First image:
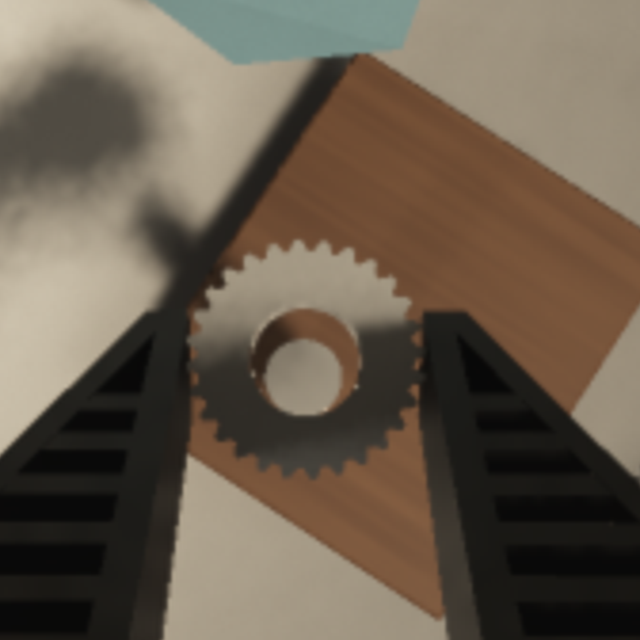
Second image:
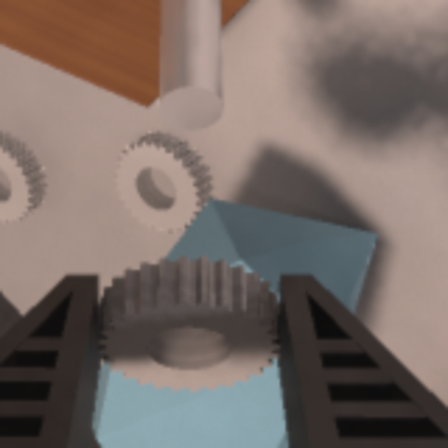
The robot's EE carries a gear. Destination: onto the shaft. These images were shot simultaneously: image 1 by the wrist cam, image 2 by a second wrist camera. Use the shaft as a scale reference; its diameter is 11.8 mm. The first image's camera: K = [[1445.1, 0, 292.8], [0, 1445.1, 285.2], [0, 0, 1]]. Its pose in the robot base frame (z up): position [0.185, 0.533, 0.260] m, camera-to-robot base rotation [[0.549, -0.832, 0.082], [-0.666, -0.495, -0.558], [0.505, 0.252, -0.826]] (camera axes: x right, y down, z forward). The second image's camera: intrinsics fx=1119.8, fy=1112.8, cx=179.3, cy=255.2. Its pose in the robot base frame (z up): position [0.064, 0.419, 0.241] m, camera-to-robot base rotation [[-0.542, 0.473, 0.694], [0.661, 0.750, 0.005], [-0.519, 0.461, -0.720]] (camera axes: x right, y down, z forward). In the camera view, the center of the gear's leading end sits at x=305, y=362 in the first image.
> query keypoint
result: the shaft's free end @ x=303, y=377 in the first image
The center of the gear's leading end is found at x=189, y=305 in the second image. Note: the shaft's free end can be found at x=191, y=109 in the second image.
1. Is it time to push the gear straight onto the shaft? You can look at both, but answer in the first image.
Yes. It's lined up and straight, so guide it straight on.

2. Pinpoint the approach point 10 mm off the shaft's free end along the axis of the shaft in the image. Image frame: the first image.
x=303, y=375

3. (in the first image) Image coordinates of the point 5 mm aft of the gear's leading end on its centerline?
x=305, y=360

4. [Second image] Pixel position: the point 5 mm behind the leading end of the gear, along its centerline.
x=189, y=332

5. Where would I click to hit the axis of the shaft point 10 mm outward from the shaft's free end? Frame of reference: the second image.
x=191, y=151

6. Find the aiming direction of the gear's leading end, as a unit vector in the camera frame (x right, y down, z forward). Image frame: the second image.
[0.01, -0.82, 0.57]

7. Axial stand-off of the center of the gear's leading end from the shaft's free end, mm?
42.2 mm

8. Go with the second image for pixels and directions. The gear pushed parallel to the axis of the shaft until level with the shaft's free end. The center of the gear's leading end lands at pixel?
x=189, y=109

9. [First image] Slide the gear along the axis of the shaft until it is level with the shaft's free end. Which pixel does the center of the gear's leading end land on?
x=305, y=376
